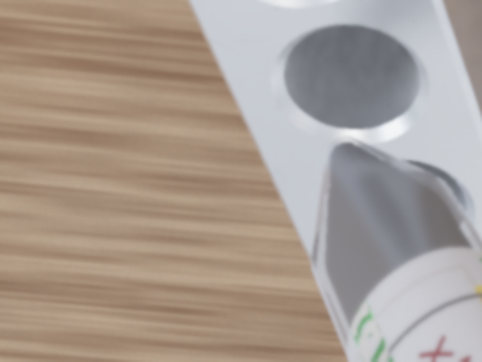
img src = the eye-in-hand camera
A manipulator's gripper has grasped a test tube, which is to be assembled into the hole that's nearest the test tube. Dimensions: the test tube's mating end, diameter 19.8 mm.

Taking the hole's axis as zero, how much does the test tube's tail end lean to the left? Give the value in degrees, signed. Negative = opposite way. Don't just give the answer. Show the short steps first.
Tip at (342, 150)
30 mm back along its center line: (423, 309)
If it were straight, that would be at (309, 348)
The difference has a component of 106.3 px to the right
At about 8.6 px/mm, that's 106.3 / 8.6 = 12.4 mm
Its tail end leans asin(12.4 / 30) = 24° that way, so its tip points to the left
Answer: -24

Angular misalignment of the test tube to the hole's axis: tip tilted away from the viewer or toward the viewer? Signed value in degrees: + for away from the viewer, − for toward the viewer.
11

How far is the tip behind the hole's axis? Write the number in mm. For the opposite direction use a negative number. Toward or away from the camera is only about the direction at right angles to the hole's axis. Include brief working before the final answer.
Tip at (342, 150), hole at (350, 86)
Gap along the axis ≈ 12.5 mm
Pushed straight in, it lands at (352, 87)
Its miss has a component of 1.3 px away from the viewer
Scale that way ≈ 5.05 px/mm
Offset = 1.3 / 5.05 = 0.3 mm
Answer: 0.3

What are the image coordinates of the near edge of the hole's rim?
(359, 32)

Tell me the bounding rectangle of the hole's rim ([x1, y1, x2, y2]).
[281, 32, 419, 137]

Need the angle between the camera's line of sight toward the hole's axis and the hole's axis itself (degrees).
43
